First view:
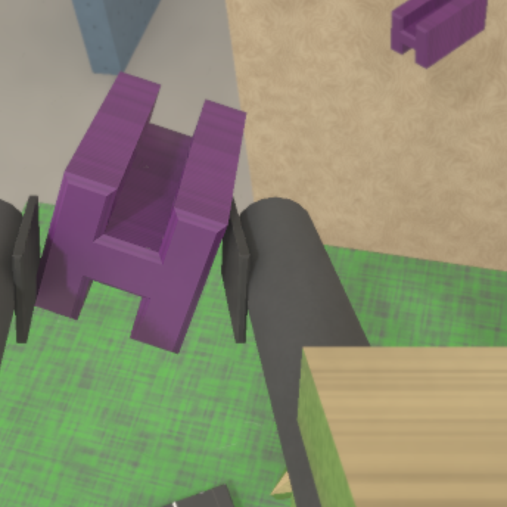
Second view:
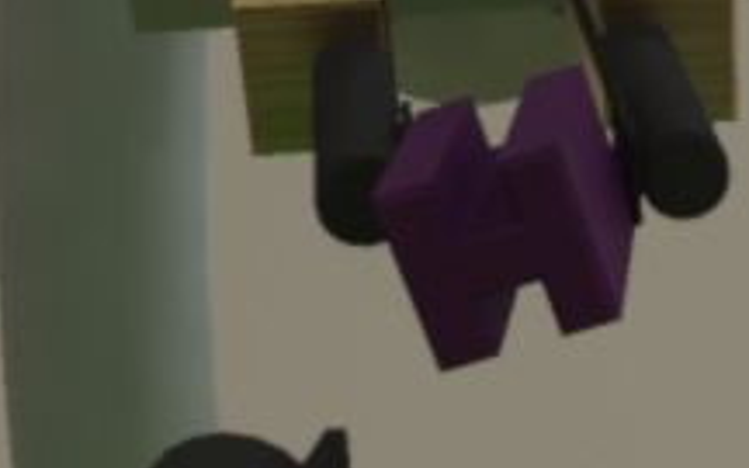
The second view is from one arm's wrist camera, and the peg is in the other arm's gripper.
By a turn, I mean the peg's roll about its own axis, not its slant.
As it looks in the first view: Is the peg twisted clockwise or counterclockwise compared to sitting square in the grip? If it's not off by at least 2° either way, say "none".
Clockwise
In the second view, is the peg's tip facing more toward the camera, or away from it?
Toward
